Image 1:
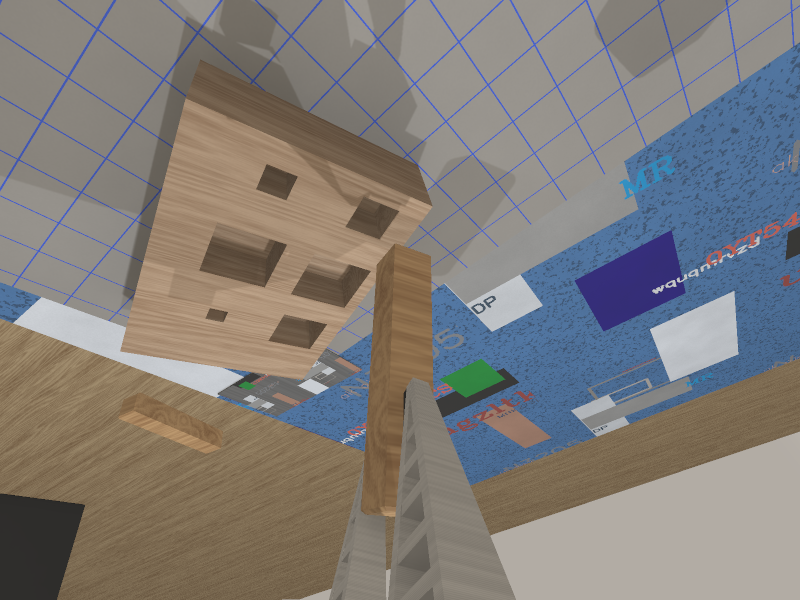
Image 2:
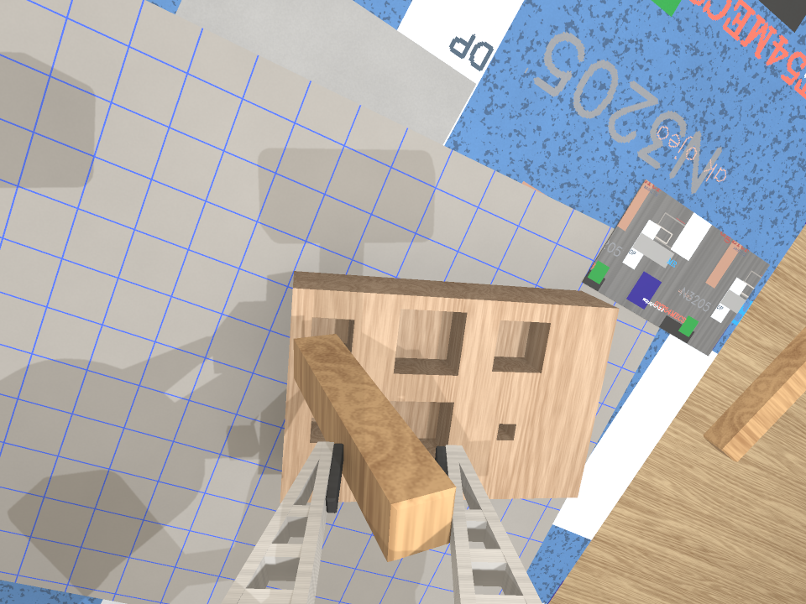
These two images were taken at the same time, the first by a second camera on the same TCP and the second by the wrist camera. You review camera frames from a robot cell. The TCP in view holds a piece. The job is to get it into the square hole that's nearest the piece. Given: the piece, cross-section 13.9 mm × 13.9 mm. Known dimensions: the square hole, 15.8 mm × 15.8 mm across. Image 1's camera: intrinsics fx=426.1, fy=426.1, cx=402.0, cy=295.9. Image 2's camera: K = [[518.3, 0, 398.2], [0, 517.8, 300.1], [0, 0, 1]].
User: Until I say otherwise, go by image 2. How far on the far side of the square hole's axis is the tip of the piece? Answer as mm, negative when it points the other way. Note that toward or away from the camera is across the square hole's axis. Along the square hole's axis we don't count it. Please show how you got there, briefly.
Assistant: Image 2: tip at [314, 354], square hole at [332, 338]
Image 1: tip at [403, 258], square hole at [372, 219]
Let g be the gap along the axis, d the offset away from image 2's camera, and s the offset to the right in image 2
s ≈ -6.7 mm
In image 2 it looks 4.0 mm out along the axis: 0.33 g + 0.94 d + 0.05 s = 4.0
In image 1 it looks 15.0 mm out along the axis: 0.62 g - 0.36 d + 0.69 s = 15.0
Solving: g = 28.5 mm, d = -5.4 mm
=> -5.4
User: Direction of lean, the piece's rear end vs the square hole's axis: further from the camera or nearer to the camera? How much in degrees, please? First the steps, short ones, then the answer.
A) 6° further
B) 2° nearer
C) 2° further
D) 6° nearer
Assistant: Tip at [314, 354]
50 mm back along its center line: [369, 441]
If it were straight, that would be at [319, 431]
The difference has a component of 20.6 px further from the camera
At about 3.76 px/mm, that's 20.6 / 3.76 = 5.5 mm
Its rear end leans asin(5.5 / 50) = 6° that way, so its tip points nearer to the camera
=> A
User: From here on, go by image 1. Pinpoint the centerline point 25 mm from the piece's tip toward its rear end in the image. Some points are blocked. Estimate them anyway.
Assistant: [401, 321]
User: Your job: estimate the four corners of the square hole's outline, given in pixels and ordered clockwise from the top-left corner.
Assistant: [364, 197], [399, 211], [379, 239], [345, 227]
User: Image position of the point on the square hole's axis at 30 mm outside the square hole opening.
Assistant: [382, 272]
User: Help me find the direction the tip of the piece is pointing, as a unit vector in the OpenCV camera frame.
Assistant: [0.02, -0.85, 0.52]
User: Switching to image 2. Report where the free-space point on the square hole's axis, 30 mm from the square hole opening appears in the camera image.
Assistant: [337, 369]
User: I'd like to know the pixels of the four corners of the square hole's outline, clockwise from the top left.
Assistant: [312, 318], [354, 320], [351, 359], [309, 357]
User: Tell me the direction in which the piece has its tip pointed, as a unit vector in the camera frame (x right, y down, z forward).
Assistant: [-0.40, -0.33, 0.85]
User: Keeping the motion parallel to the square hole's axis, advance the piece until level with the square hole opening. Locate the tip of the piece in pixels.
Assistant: [312, 327]
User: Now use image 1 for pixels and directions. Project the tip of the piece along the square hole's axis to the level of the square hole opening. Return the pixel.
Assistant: [391, 208]
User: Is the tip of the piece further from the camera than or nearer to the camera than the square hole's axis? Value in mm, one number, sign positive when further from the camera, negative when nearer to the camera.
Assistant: -3.1
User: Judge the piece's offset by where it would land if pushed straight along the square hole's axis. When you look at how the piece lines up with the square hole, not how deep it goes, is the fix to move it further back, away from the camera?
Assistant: Yes
